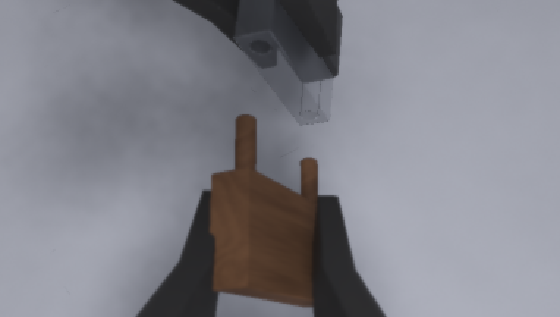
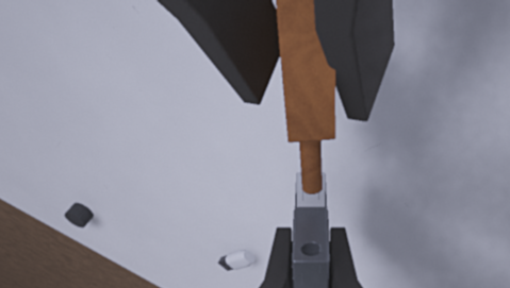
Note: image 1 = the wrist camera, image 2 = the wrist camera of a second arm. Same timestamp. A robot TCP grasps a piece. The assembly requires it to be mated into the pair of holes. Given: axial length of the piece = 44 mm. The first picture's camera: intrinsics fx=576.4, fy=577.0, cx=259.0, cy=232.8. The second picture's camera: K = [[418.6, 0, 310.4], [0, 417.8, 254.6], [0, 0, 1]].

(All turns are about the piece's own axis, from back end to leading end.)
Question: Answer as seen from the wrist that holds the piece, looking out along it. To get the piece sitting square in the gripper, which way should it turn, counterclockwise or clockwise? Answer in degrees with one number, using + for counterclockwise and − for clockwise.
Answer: -31

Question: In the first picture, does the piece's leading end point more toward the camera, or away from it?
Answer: away
